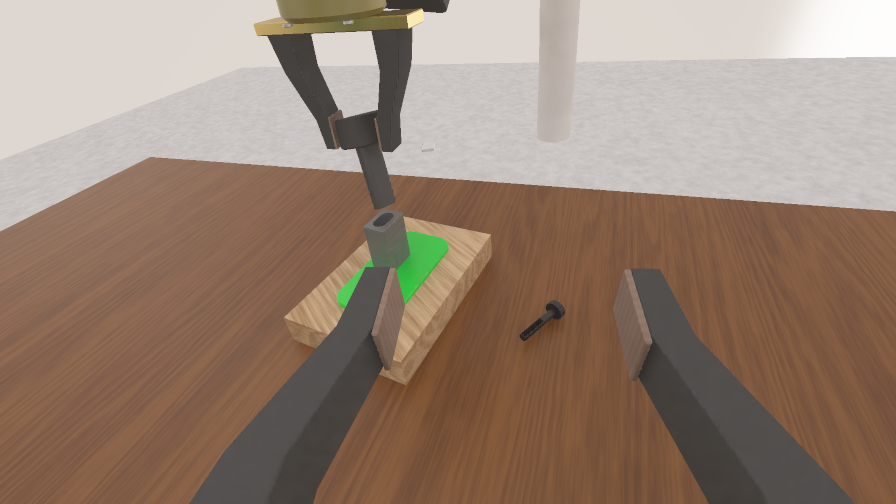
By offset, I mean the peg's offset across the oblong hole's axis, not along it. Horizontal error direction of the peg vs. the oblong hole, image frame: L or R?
R
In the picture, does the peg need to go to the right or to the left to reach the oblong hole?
It needs to go to the left.
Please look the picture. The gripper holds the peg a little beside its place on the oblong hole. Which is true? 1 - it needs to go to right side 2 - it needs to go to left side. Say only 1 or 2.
2
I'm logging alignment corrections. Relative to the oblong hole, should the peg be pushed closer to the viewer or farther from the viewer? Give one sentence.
It should be pushed closer to the viewer.
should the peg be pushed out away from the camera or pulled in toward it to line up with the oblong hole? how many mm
pulled in toward the camera, 3.8 mm
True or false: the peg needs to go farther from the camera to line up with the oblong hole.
False
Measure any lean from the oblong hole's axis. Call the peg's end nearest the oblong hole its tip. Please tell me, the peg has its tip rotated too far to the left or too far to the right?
Too far to the right.
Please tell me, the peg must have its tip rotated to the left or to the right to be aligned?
To the left.
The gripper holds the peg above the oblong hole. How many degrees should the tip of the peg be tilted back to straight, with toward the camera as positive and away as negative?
-16°
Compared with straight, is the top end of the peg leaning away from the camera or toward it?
Away
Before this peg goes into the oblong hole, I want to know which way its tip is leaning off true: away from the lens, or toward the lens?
Toward the lens
